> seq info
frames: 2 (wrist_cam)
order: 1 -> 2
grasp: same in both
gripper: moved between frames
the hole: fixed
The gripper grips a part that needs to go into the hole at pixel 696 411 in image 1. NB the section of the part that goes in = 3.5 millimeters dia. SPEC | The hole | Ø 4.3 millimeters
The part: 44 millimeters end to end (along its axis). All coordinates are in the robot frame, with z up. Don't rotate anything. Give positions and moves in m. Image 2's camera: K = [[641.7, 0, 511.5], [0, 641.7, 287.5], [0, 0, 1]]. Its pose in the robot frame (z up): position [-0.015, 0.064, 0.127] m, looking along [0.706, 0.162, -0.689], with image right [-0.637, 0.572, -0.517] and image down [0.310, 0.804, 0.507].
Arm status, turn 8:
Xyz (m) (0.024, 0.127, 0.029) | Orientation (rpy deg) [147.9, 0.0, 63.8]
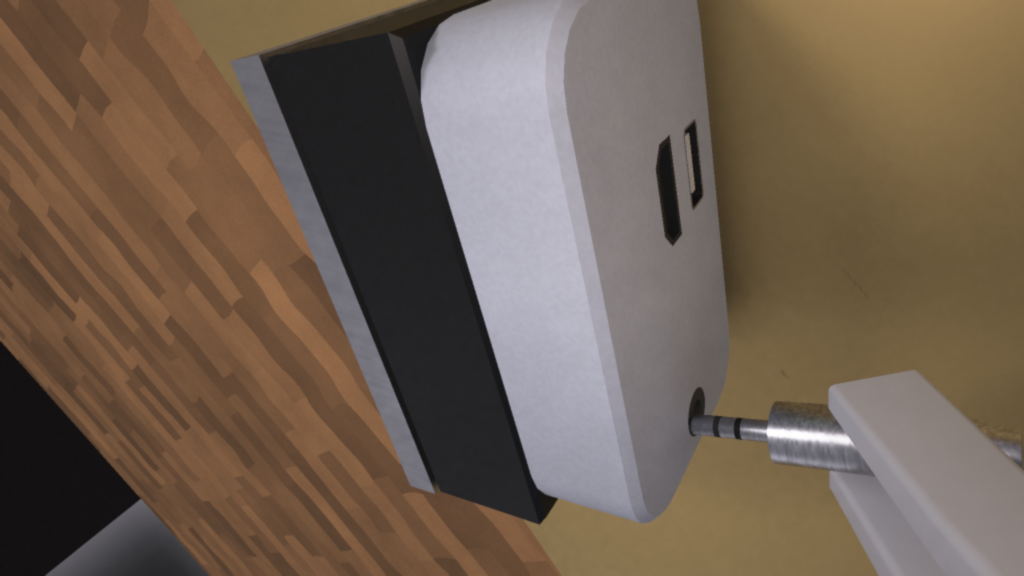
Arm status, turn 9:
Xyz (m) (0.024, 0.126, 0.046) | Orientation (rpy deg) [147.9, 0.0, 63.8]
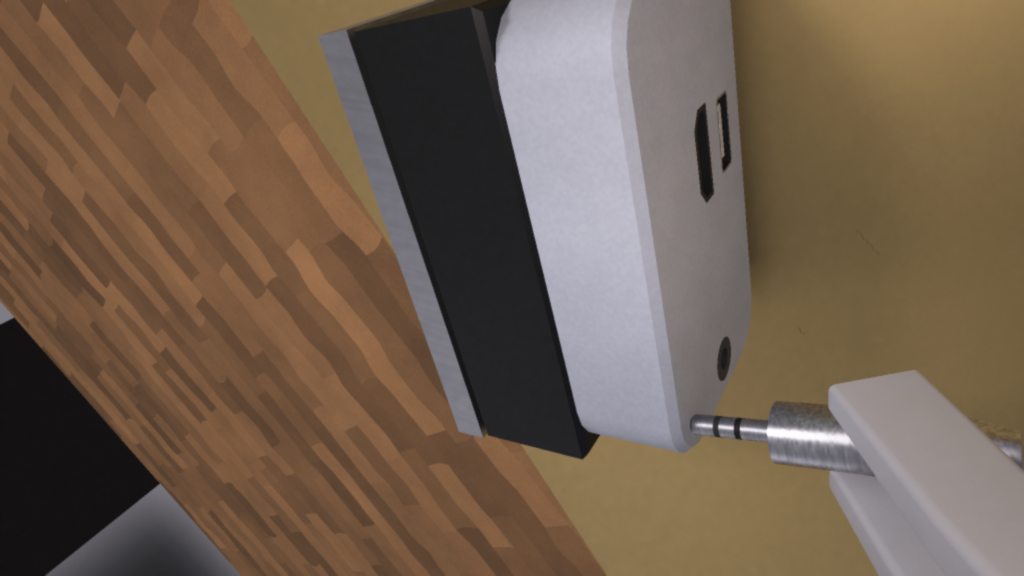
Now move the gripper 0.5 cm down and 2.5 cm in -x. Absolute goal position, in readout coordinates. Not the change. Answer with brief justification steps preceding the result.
Now at (0.024, 0.126, 0.046)
Move by (-0.025, 0.000, -0.005)
x: 0.024 - 0.025 = -0.001
y: 0.126 + 0.000 = 0.126
z: 0.046 - 0.005 = 0.041
=> (-0.001, 0.126, 0.041)

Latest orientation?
[147.9, 0.0, 63.8]

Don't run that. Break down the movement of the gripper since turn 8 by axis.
(0.000, -0.001, 0.017)
